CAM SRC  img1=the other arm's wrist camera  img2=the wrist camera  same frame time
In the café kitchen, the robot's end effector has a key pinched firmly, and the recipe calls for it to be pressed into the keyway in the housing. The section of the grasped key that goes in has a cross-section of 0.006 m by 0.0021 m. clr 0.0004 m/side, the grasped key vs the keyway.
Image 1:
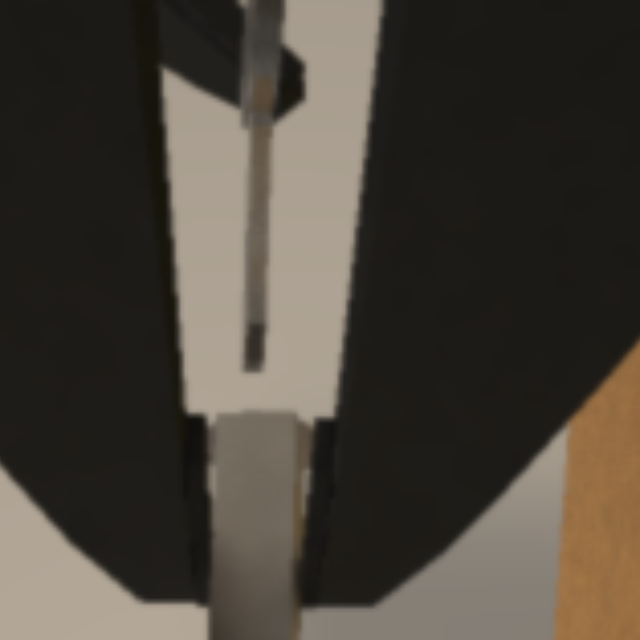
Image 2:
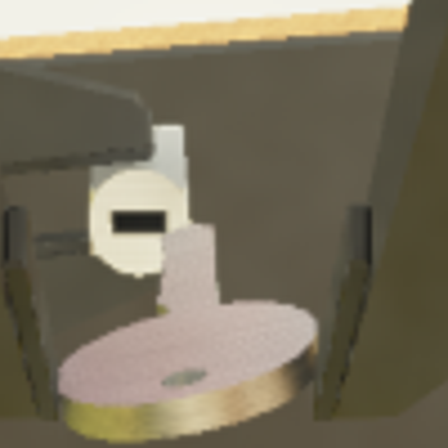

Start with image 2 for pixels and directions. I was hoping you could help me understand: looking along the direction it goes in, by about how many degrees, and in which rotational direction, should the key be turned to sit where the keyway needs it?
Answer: 11° clockwise
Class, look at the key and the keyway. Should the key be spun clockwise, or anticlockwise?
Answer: clockwise
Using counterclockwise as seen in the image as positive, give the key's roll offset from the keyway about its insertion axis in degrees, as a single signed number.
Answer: 11
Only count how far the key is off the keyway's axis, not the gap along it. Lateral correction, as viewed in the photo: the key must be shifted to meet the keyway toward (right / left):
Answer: Left
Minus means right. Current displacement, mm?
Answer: -5.5 mm
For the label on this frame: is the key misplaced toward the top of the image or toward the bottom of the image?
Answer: Top
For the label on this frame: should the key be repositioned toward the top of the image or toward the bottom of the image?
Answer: Bottom
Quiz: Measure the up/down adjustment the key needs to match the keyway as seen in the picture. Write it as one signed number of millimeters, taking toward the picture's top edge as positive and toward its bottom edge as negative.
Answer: -1.9 mm
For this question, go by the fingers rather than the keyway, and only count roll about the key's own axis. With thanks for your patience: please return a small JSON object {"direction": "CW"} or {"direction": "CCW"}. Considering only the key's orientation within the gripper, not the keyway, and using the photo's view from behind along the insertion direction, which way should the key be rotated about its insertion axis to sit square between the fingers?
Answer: {"direction": "CW"}
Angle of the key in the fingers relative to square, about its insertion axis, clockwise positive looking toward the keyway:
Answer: -11°
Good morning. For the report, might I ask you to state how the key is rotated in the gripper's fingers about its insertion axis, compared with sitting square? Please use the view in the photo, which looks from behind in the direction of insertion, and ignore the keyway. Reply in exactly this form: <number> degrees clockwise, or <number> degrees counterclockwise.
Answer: 11 degrees counterclockwise
